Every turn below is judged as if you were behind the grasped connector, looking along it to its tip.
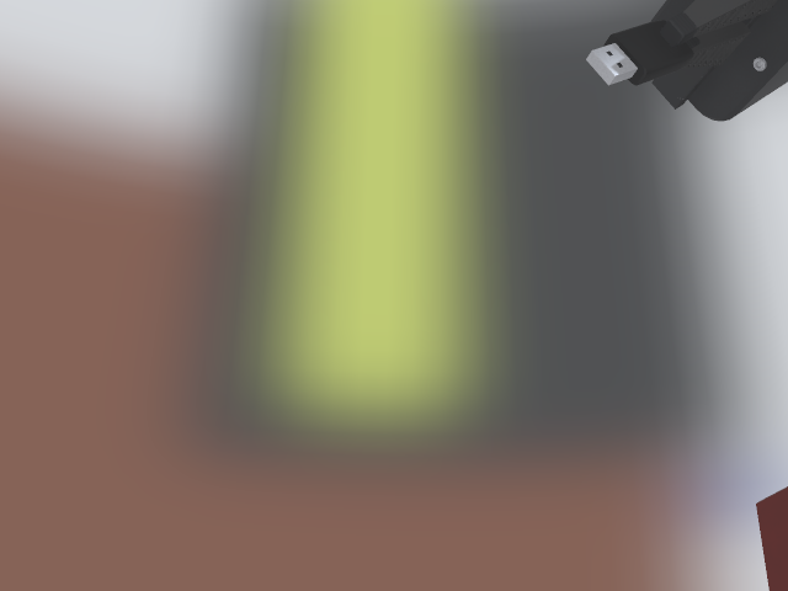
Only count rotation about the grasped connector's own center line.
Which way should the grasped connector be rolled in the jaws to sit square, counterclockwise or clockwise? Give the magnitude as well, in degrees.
counterclockwise, 5.1°
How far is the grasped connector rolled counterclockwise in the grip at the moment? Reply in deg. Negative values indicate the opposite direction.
-5.1
